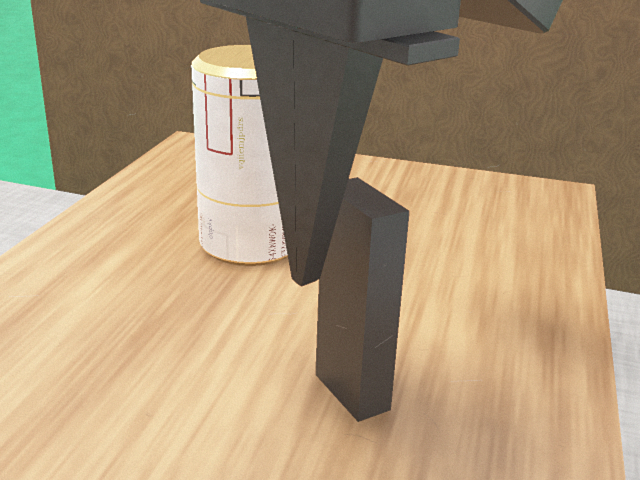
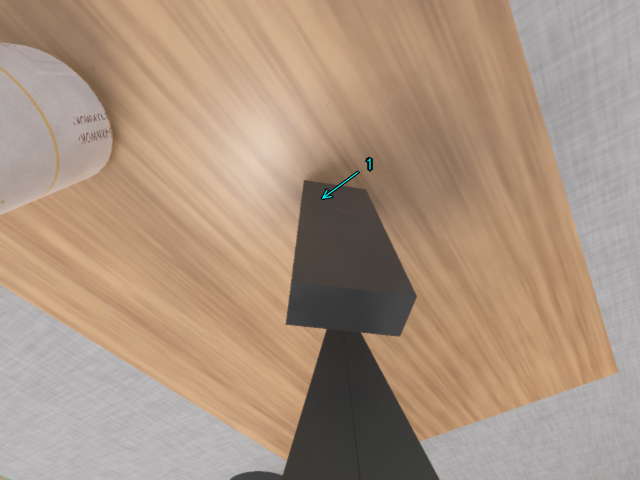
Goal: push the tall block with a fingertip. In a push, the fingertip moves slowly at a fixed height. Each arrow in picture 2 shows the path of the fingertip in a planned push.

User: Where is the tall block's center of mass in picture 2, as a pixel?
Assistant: (338, 236)
